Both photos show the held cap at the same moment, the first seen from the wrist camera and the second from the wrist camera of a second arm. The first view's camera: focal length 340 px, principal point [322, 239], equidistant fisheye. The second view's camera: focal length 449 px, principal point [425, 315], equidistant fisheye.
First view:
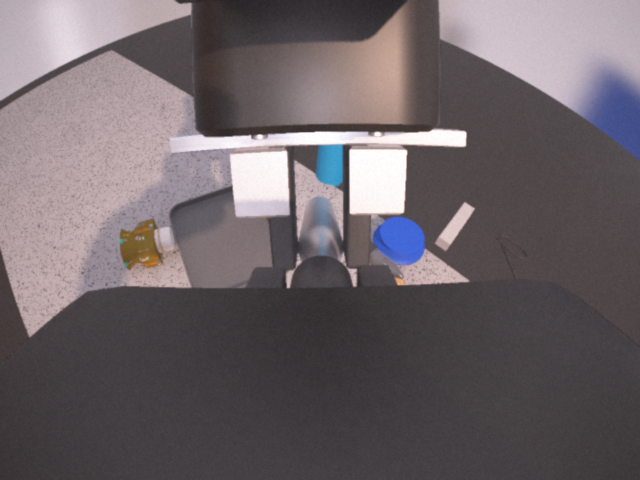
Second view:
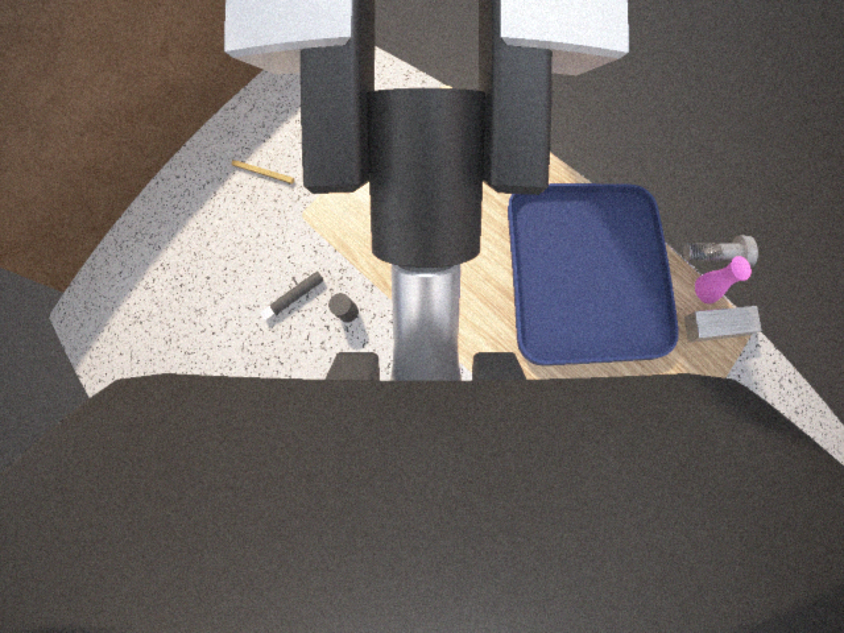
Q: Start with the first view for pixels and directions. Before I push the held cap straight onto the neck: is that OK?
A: Yes. It's lined up and straight, so guide it straight on.

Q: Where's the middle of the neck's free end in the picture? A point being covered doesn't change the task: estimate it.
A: [321, 281]

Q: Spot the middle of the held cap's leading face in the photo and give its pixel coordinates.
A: [321, 284]

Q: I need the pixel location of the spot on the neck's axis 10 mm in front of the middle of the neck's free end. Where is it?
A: [321, 294]

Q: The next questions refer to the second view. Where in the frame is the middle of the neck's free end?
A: [425, 262]

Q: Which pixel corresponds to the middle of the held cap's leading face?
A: [426, 250]

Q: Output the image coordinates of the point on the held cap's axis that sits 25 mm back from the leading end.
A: [426, 102]

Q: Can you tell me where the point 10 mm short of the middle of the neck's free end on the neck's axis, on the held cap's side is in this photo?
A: [425, 206]

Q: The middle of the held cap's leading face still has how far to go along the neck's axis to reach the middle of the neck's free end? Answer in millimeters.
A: 2.2 mm

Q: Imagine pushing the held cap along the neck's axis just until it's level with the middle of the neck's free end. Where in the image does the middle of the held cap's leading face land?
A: [426, 262]

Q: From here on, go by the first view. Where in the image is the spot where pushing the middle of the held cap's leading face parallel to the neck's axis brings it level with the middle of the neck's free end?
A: [321, 281]
